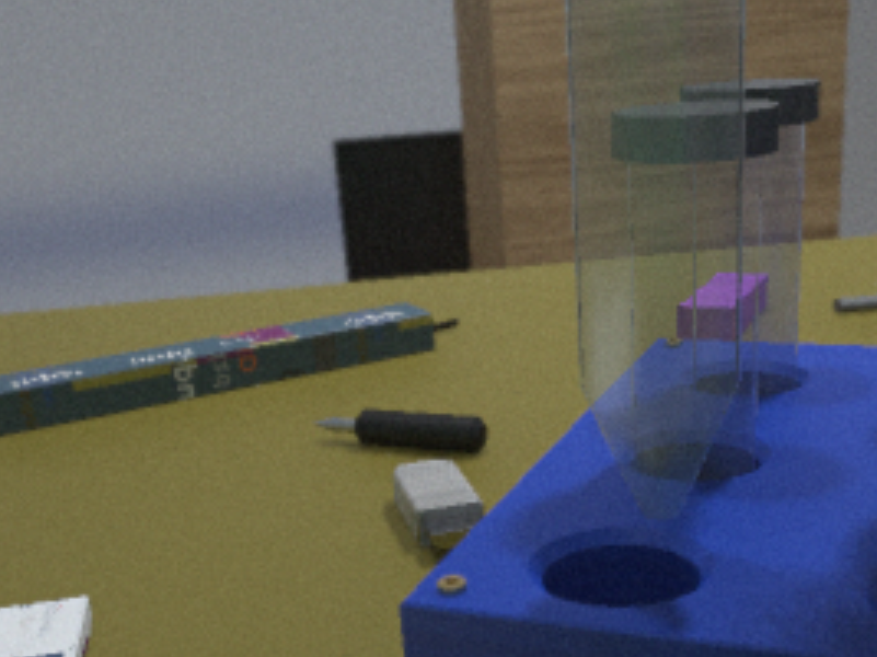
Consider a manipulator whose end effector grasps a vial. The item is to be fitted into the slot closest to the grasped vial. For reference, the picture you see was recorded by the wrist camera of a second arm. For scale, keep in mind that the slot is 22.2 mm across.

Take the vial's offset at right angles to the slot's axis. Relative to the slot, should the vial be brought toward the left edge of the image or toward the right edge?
It should be brought toward the left edge.
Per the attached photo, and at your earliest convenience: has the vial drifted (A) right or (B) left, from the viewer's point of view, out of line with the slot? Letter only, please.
A
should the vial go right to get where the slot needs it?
no
